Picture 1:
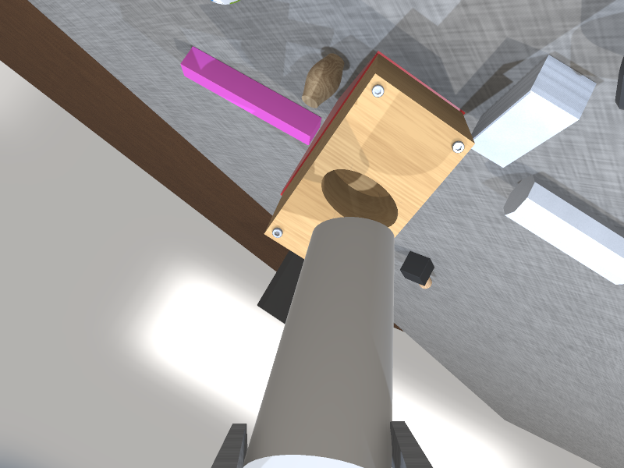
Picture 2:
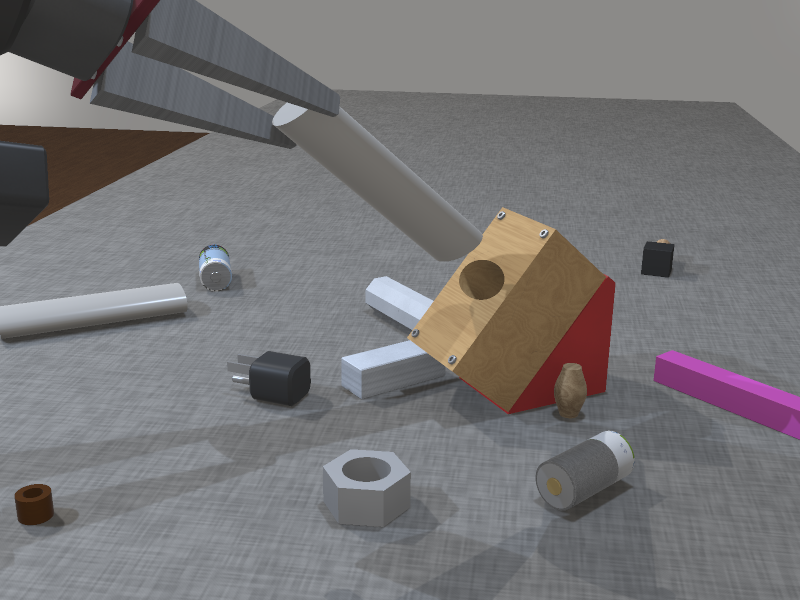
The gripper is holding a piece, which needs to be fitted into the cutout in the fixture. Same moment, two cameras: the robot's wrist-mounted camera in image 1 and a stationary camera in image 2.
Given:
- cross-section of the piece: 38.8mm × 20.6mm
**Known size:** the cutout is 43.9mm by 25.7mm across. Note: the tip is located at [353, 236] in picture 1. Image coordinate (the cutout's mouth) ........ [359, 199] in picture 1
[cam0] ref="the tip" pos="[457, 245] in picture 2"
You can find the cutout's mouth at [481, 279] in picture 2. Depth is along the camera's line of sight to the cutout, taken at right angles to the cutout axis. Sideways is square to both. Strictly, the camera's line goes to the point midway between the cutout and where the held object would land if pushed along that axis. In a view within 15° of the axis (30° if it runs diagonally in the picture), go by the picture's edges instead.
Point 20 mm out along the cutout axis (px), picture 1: [357, 217]
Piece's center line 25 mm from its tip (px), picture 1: [348, 264]
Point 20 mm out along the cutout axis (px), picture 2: [460, 262]
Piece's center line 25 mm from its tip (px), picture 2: [430, 222]
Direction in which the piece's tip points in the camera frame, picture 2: [0.66, 0.51, 0.55]
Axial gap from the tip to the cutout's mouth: 26.5 mm
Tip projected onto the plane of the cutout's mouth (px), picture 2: [485, 269]
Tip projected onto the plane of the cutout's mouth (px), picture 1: [356, 212]

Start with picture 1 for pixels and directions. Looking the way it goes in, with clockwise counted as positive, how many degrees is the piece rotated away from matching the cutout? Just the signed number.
-34

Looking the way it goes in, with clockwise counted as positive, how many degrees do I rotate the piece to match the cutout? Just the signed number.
+34

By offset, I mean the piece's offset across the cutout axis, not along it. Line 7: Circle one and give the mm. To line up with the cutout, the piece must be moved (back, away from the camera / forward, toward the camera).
Forward, toward the camera, 7.3 mm

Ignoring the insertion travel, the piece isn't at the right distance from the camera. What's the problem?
It's too far from the camera.

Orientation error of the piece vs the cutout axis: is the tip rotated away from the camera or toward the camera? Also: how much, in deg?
0°

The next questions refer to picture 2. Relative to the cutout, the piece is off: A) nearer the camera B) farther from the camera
B

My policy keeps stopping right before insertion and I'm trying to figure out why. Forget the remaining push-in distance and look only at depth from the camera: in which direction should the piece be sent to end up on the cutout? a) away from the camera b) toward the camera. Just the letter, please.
b
